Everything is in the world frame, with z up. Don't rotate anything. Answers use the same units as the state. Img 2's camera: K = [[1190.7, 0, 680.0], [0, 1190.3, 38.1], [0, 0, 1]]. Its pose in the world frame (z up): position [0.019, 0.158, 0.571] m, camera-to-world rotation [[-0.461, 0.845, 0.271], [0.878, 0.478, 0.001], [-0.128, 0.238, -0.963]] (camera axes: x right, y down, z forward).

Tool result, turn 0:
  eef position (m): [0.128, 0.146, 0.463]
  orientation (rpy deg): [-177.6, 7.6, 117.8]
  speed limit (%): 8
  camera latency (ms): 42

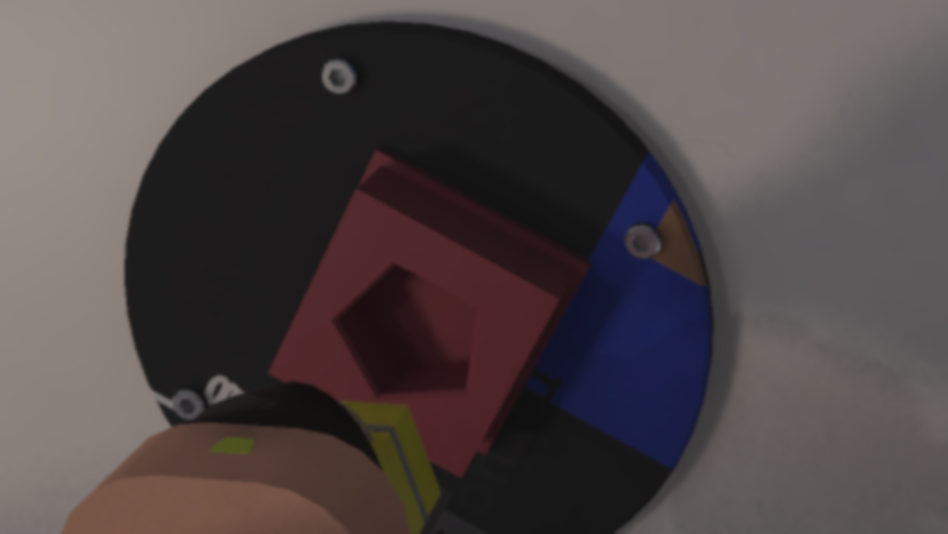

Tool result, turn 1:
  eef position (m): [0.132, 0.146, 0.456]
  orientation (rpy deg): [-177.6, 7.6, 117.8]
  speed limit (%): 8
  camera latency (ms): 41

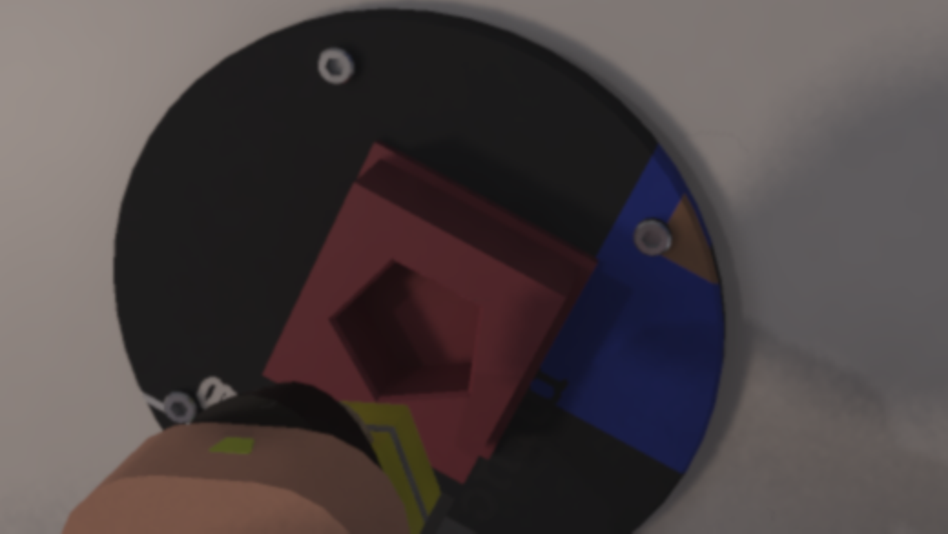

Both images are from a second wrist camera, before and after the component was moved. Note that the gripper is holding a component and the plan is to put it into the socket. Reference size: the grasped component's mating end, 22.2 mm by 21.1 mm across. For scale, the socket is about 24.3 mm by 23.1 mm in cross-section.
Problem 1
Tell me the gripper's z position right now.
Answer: 0.456
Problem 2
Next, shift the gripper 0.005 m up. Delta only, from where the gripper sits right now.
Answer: [0.000, 0.000, 0.005]
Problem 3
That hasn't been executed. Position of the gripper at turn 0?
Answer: [0.128, 0.146, 0.463]
